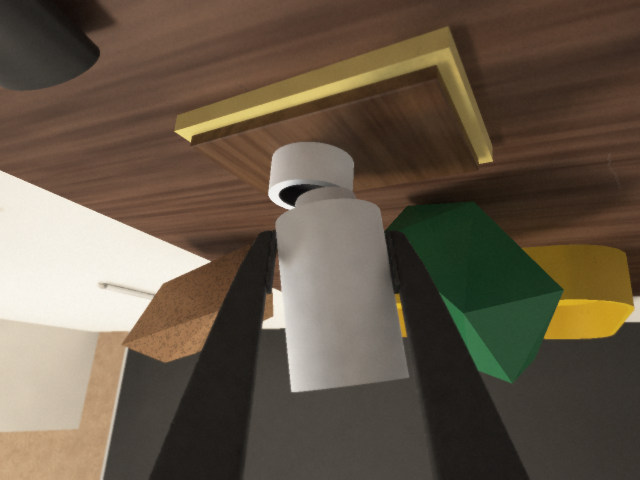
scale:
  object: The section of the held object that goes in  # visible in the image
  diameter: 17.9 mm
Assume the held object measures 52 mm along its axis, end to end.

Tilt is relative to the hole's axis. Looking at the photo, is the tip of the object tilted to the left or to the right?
To the left.
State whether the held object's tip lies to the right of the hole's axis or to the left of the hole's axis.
right
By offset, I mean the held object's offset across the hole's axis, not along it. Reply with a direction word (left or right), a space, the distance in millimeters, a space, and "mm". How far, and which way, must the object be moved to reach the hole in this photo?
left 4 mm
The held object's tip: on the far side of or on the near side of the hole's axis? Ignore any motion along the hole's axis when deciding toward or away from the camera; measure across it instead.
near side
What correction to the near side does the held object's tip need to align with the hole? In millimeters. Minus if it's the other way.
-4
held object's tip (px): (325, 199)
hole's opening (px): (310, 197)
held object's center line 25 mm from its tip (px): (336, 282)
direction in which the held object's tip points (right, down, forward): [-0.12, -0.95, 0.30]
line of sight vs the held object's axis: 68°
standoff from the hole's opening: 2 mm
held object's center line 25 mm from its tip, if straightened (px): (319, 282)
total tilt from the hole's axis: 11°
